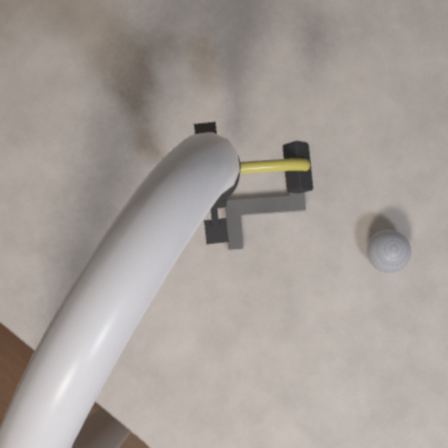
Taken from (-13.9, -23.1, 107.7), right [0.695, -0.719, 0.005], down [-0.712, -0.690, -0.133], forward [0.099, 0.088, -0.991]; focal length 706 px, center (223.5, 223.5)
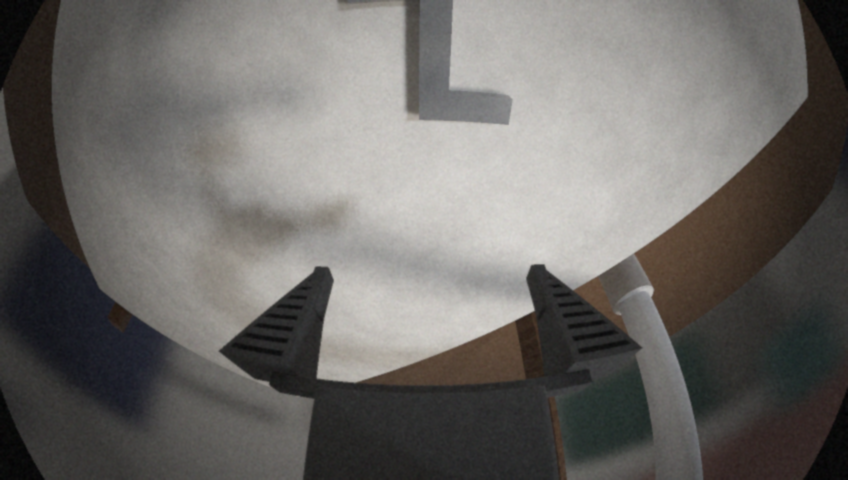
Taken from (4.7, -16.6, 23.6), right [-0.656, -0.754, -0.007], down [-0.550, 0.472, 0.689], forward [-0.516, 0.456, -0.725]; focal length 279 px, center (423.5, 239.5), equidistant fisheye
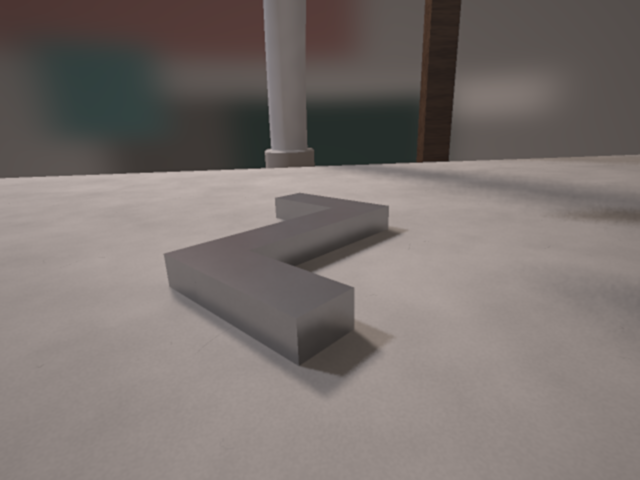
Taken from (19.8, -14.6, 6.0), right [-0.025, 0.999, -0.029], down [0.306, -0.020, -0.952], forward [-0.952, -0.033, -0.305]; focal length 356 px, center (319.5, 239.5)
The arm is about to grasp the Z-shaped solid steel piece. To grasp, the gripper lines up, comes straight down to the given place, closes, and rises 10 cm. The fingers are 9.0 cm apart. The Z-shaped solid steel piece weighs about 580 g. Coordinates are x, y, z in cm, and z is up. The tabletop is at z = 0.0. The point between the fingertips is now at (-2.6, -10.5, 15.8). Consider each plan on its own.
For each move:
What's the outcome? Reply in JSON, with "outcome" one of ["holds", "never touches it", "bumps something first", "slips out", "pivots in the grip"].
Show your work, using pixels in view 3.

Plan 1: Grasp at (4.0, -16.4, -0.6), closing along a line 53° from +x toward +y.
Open fingertips: (234, 251) and (376, 293)
Their height above the table: -0.6 cm
Way in: a finger hits the table at (226, 244).
Answer: {"outcome": "bumps something first"}

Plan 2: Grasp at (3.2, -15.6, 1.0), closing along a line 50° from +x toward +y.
Open fingertips: (252, 220) and (392, 252)
Their height above the table: 1.0 cm
Way in: clear.
The fingers overlap it by 0.5 cm from their tips.
Width at the pads: 2.3 cm
Once gripped, the pads press on it head-on.
Weight: about 580 g
Center of mass: (299, 238), 0.4 cm horizontally from the middle of where it's gripped
The pads can hold that.
Answer: {"outcome": "holds"}

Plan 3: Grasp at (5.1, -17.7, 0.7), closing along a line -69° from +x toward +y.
Open fingertips: (149, 267) and (353, 239)
Their height above the table: 0.7 cm
Way in: clear.
The fingers overlap it by 0.7 cm from their tips.
Width at the pads: 7.0 cm
Once gripped, the pads press on it about 20° from head-on.
Weight: about 580 g
Center of mass: (299, 238), 2.8 cm horizontally from the middle of where it's gripped
That's more twist than the pads can resist.
Answer: {"outcome": "pivots in the grip"}
